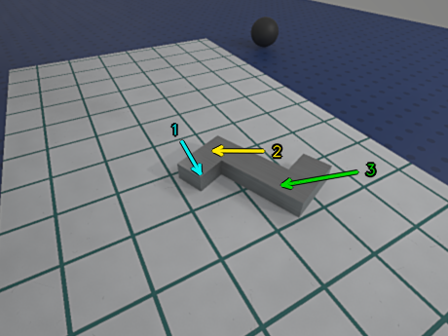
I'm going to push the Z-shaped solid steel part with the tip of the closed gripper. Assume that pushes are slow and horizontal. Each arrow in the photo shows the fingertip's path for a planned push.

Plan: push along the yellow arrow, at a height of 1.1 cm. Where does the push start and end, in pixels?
From (263, 151) to (214, 150)

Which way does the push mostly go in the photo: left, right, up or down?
left

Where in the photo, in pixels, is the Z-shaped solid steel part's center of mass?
(253, 172)

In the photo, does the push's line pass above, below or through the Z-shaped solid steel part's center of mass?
Above it

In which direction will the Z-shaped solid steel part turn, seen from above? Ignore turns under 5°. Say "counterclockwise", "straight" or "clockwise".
counterclockwise
